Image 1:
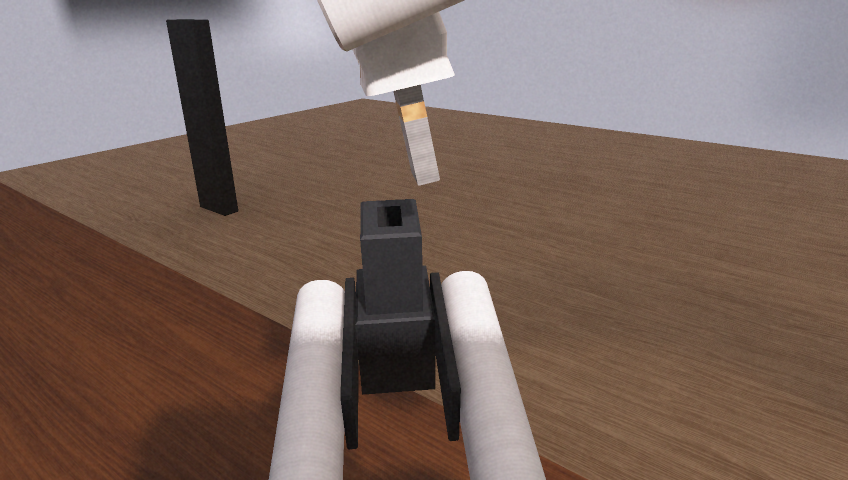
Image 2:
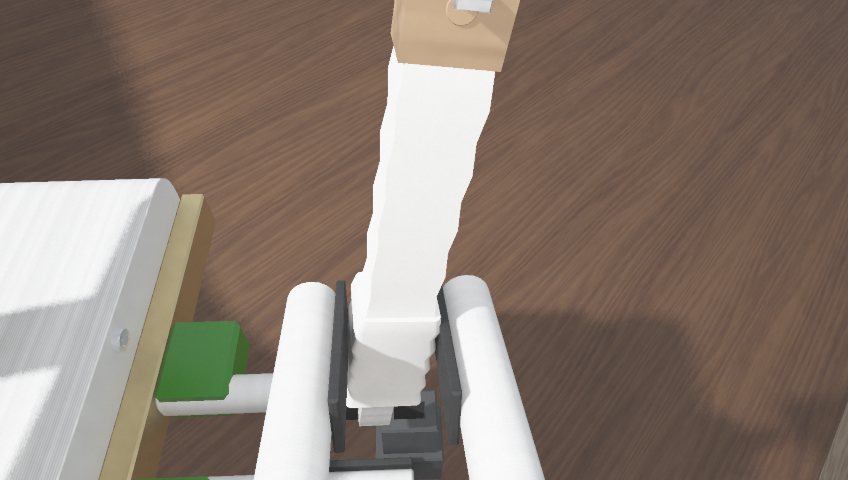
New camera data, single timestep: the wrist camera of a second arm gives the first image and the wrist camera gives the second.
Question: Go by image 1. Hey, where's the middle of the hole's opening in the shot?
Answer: (389, 216)

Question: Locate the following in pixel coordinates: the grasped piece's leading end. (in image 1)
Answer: (425, 177)

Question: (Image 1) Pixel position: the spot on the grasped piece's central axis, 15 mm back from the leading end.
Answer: (397, 46)

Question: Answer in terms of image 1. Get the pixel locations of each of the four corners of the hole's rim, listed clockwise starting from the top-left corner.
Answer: (377, 206), (400, 205), (402, 225), (377, 227)

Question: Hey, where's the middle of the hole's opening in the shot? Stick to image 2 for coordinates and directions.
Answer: (409, 410)

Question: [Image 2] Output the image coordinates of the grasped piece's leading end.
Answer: (373, 418)

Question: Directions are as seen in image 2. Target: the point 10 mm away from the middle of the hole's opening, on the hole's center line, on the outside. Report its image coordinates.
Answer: (410, 388)

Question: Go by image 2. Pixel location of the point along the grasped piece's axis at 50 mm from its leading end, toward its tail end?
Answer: (421, 172)

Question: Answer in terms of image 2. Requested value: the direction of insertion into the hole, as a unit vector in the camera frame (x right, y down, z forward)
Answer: [-0.03, 0.61, 0.80]

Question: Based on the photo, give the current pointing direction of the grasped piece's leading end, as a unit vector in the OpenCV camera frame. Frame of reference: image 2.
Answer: [-0.16, 0.73, 0.66]

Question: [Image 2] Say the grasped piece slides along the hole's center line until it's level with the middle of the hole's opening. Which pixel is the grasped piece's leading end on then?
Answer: (375, 435)

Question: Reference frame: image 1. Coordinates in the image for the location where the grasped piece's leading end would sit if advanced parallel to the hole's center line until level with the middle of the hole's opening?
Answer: (426, 237)

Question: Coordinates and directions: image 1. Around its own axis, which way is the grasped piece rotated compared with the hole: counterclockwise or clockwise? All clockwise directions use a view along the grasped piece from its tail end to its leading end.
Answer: counterclockwise

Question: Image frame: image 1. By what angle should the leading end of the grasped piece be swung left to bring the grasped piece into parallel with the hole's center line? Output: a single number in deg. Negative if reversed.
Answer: +11

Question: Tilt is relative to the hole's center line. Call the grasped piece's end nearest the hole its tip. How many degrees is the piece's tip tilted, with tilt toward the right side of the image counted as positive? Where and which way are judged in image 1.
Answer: 11°

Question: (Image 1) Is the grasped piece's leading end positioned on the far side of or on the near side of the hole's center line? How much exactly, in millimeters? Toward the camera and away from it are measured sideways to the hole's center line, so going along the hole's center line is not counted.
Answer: near side, 6 mm

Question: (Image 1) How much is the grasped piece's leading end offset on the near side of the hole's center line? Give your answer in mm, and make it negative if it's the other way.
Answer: +6

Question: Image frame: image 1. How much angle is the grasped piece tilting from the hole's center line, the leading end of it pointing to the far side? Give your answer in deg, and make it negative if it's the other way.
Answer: -8

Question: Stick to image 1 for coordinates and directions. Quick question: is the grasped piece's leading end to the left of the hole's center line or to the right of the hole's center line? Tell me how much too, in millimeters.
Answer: right, 5 mm
